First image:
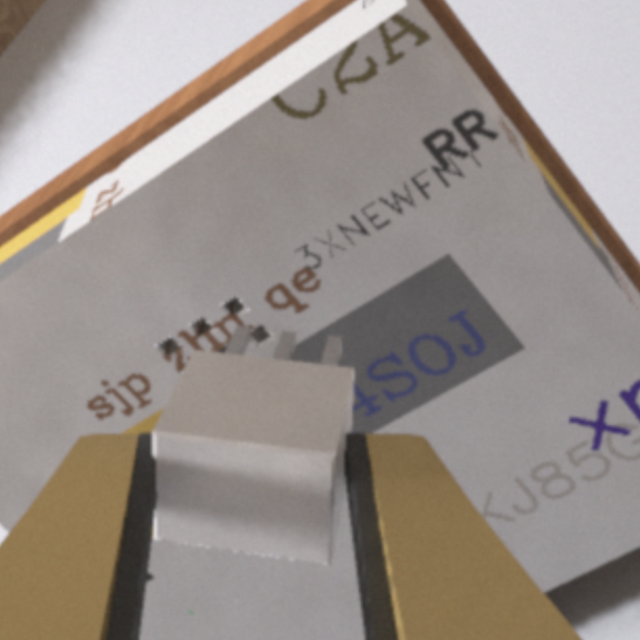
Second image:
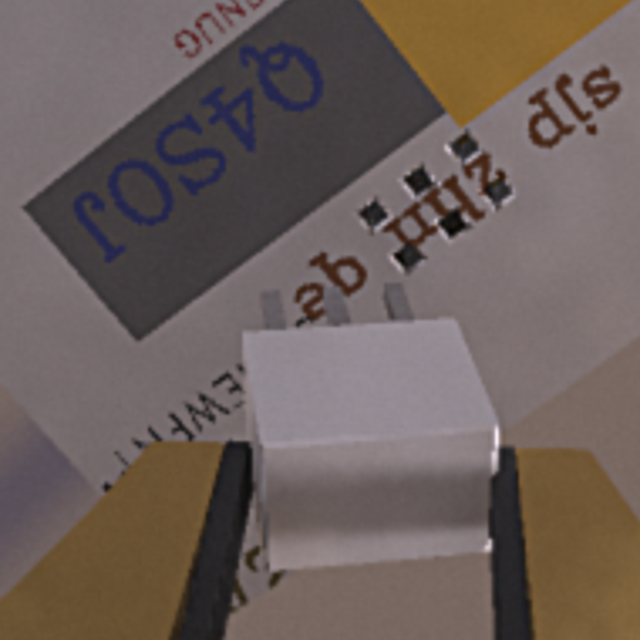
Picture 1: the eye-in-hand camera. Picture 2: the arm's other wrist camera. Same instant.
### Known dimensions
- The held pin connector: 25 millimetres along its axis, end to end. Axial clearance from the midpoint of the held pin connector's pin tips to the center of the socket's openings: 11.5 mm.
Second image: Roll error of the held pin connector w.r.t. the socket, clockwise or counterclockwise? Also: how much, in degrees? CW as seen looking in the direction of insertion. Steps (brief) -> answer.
Across its tip, its midline runs from [261, 326] to [400, 317]
Matched to the socket, that would run from [277, 361] to [387, 280]
So it's rolled about 38° clockwise
=> 38° clockwise
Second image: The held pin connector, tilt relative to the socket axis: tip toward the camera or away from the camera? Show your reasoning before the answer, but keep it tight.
Tip at [331, 321]
20 mm back along its center line: [368, 459]
If it were straight, that would be at [326, 422]
The difference has a component of 40.9 px away from the camera
At about 12.58 px/mm, that's 40.9 / 12.58 = 3.3 mm
Its tail end leans asin(3.3 / 20) = 9° that way, so its tip points toward the camera
=> Toward
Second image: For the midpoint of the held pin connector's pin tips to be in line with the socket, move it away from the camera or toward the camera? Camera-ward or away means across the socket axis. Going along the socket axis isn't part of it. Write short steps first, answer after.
The second image: tip at [331, 321], socket at [435, 203]
The first image: tip at [288, 358], socket at [214, 342]
Let g be the gap along the axis, d the offset away from the second image's camera, and s the offset to the right in the second image
s ≈ -9.5 mm
In the second image it looks 8.2 mm out along the axis: 0.29 g + 0.95 d + 0.12 s = 8.2
In the first image it looks 0.8 mm out along the axis: 0.61 g - 0.78 d + 0.13 s = 0.8
Solving: g = 11.4 mm, d = 6.3 mm
=> Toward
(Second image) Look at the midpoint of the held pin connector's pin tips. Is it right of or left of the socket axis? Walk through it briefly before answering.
Tip at [331, 321], socket at [435, 203]
Gap along the axis ≈ 11.5 mm
Pushed straight in, it lands at [334, 276]
Its miss has a component of 105.5 px left
Scale that way ≈ 11.07 px/mm
Offset = 105.5 / 11.07 = 9.5 mm
=> Left
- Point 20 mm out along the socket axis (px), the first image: [199, 459]
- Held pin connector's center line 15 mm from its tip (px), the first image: [263, 434]
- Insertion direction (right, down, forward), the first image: [0.05, -0.40, 0.92]
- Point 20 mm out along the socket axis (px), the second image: [448, 277]
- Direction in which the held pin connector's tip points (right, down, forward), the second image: [-0.15, -0.38, 0.91]
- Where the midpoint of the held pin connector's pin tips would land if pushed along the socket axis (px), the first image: [290, 297]
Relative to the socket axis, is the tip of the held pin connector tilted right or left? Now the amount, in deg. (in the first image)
9° right
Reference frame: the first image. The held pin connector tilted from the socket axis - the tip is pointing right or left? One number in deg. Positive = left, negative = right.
-9
